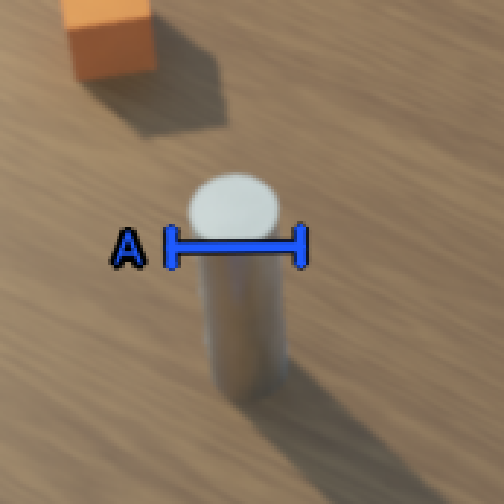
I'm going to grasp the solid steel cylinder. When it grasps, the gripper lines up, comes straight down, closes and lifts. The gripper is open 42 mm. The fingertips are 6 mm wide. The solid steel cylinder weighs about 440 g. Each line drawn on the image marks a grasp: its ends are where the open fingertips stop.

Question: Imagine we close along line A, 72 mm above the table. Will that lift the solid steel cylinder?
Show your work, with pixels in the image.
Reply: Open fingertips: (171, 247) and (300, 246)
Way in: clear.
The fingers overlap it by 24 mm from their tips.
Width at the pads: 26 mm
Once gripped, the pads press on it head-on.
Weight: about 440 g
Center of mass: (241, 293), 2 mm horizontally from the middle of where it's gripped
The pads can hold that.
Answer: Yes.
